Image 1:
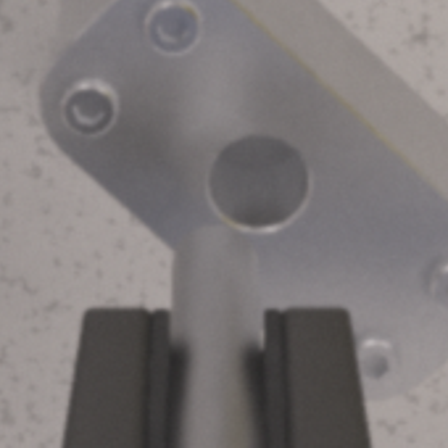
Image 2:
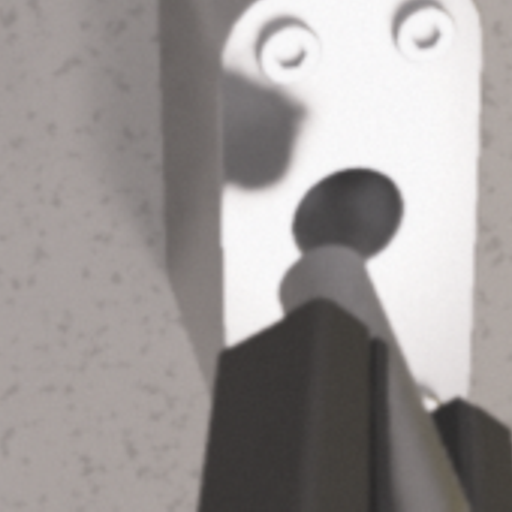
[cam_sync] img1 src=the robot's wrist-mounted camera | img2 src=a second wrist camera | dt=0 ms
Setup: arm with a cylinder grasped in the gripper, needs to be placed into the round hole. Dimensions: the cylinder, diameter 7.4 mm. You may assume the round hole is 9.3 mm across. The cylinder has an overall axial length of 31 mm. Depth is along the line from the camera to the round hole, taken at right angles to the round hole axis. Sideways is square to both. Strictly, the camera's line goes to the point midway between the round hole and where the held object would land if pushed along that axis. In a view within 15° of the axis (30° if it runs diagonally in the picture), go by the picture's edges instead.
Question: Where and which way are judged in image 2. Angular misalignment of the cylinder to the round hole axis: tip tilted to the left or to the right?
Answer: right

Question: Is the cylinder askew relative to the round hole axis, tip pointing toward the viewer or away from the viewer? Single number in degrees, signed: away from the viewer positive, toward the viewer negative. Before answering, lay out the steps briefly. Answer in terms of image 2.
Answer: If it were straight, the cylinder would be seen about 39° from end-on
It's seen about 41° from end-on
Its back end leans 41 - 39 = 2° away from the viewer, so its tip points toward the viewer
Answer: -2

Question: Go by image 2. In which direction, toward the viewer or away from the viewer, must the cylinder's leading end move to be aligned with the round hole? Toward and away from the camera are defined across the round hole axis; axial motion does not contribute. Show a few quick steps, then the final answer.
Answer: Image 2: tip at [323, 286], round hole at [348, 218]
Image 1: tip at [214, 262], round hole at [258, 183]
Let g be the gap along the axis, d the offset away from image 2's camera, and s the offset to the right in image 2
s ≈ -4.1 mm
In image 2 it looks 3.5 mm out along the axis: 0.61 g + 0.8 d + 0.02 s = 3.5
In image 1 it looks -4.2 mm across the axis (right is positive): 0.91 d + 0.42 s = -4.2
Solving: g = 9.4 mm, d = -2.7 mm
Answer: away
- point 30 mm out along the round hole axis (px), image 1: [268, 366]
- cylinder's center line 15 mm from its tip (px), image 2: [375, 423]
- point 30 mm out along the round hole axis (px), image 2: [478, 464]
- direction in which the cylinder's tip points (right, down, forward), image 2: [-0.26, -0.39, 0.88]
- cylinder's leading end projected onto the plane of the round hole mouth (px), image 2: [290, 217]
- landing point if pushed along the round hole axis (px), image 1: [214, 211]
